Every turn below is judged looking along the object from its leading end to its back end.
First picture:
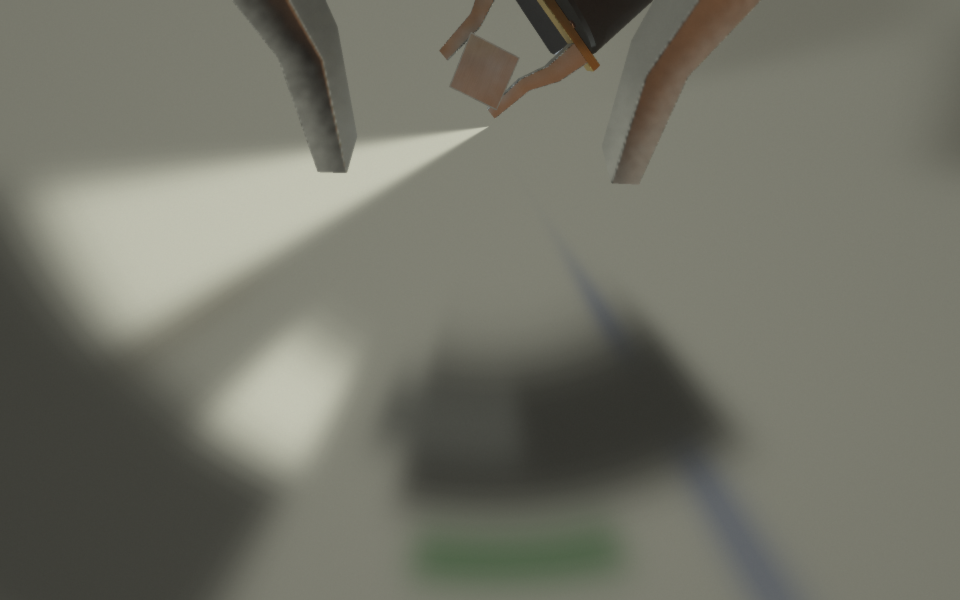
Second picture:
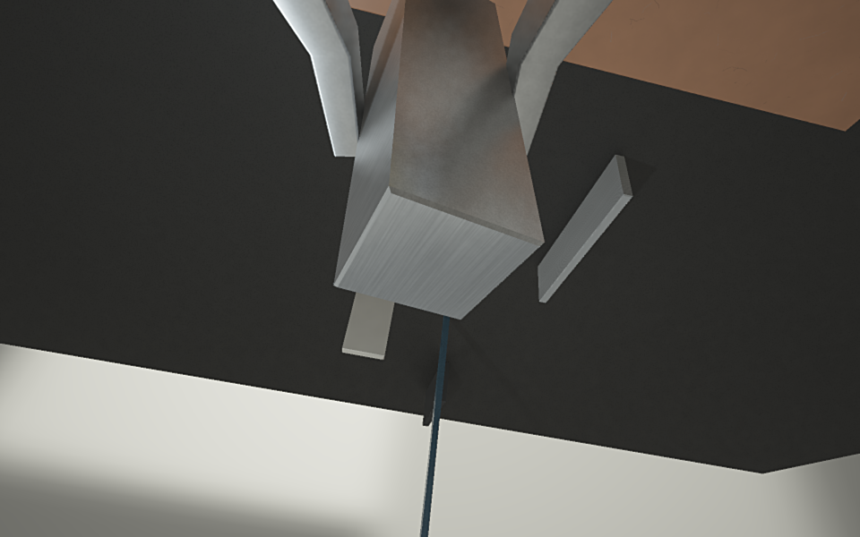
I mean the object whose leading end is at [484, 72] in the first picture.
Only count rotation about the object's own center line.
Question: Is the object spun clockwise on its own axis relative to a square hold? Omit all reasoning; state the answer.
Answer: no
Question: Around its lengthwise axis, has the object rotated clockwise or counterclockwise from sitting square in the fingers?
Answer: counterclockwise
